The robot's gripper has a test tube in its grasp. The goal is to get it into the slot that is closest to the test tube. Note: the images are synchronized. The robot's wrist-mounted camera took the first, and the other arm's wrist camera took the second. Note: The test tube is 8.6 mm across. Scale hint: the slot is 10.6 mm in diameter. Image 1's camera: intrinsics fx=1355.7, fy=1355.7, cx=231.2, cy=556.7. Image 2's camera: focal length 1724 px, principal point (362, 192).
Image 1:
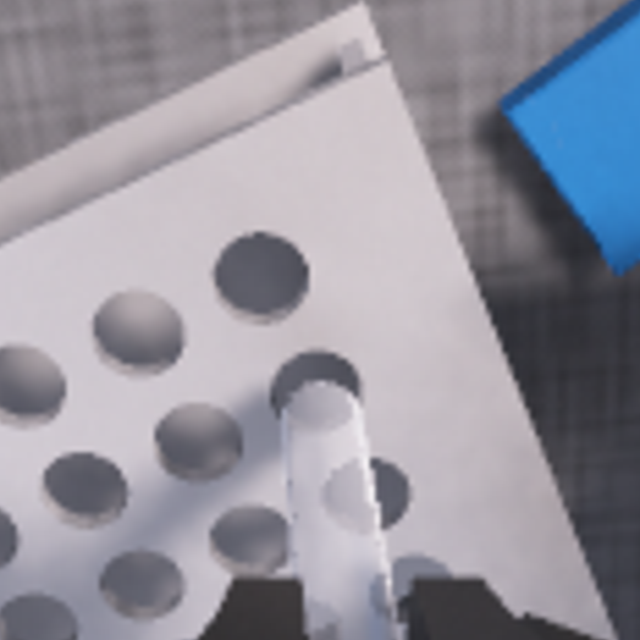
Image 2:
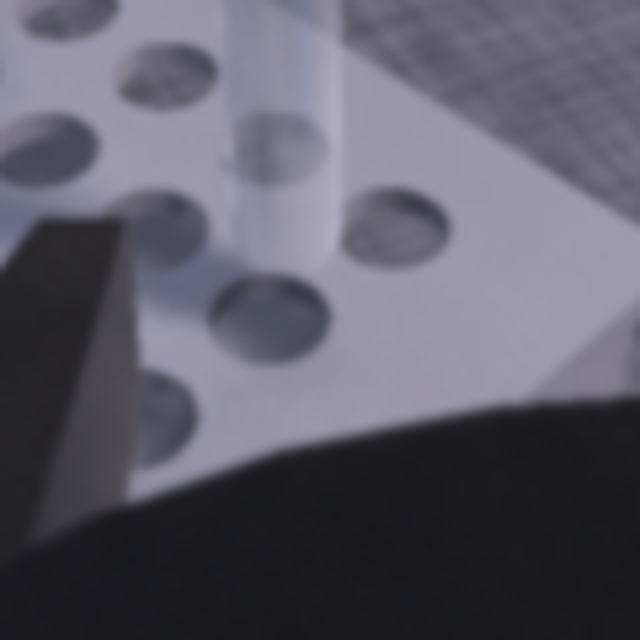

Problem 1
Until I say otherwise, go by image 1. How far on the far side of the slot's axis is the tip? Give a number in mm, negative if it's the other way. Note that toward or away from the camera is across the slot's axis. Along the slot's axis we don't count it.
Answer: -1.6

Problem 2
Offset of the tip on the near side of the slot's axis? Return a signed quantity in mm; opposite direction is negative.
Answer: 1.6

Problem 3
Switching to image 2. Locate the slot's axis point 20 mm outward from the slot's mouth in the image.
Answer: (262, 141)

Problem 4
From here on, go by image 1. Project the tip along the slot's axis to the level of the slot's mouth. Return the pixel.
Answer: (316, 380)

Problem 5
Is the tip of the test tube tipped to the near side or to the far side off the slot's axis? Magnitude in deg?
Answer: 0°

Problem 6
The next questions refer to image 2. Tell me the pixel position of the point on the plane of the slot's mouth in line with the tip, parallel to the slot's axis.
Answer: (287, 312)

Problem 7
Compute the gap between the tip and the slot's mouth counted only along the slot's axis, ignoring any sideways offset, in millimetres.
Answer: 8.6 mm

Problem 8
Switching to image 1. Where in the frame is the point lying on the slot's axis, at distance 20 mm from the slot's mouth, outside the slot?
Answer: (326, 479)

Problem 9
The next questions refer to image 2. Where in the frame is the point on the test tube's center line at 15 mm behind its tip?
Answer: (281, 101)

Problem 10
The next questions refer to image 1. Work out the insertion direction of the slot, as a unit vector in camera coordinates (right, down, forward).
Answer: [0.00, -0.54, 0.84]

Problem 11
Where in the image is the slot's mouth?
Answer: (316, 393)

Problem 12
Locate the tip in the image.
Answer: (320, 414)

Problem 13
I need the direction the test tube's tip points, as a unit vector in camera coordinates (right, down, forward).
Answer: [0.00, -0.54, 0.84]

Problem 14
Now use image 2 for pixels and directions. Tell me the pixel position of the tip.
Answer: (285, 241)

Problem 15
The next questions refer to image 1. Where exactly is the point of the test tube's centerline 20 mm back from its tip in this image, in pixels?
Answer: (332, 508)

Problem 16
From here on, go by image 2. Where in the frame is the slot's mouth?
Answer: (269, 317)
